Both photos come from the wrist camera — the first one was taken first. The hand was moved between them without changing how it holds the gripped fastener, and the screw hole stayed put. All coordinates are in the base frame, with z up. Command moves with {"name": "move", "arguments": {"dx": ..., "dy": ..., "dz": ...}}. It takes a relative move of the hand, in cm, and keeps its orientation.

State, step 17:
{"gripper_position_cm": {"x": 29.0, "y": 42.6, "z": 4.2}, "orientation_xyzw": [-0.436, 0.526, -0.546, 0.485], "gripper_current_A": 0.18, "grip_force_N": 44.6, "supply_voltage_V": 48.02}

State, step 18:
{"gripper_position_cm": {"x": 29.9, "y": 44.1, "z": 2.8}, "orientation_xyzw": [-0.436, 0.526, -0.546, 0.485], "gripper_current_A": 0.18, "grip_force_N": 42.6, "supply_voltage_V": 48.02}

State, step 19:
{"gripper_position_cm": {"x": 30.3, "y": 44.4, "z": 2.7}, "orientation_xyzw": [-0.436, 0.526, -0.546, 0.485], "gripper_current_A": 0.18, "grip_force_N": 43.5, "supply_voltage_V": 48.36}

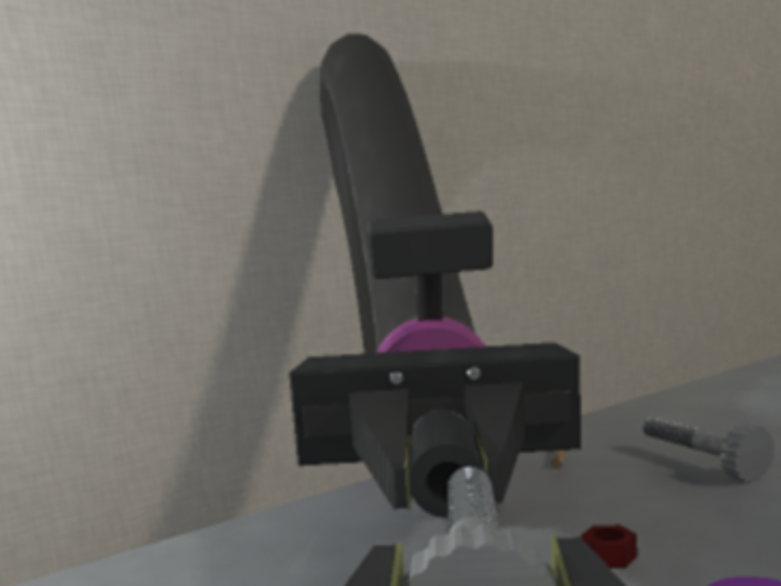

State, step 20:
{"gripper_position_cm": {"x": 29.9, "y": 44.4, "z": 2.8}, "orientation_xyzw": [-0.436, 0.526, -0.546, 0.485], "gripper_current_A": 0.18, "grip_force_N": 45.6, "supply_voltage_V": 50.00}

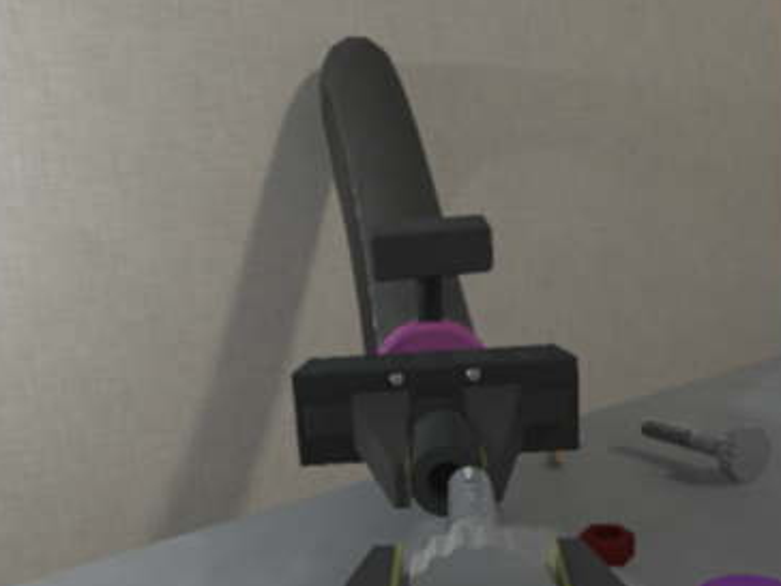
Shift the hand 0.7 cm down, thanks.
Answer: {"name": "move", "arguments": {"dx": 0.0, "dy": 0.0, "dz": -0.7}}
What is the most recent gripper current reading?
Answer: 0.18 A
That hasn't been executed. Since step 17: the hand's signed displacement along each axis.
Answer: {"x": 0.9, "y": 1.8, "z": -1.4}
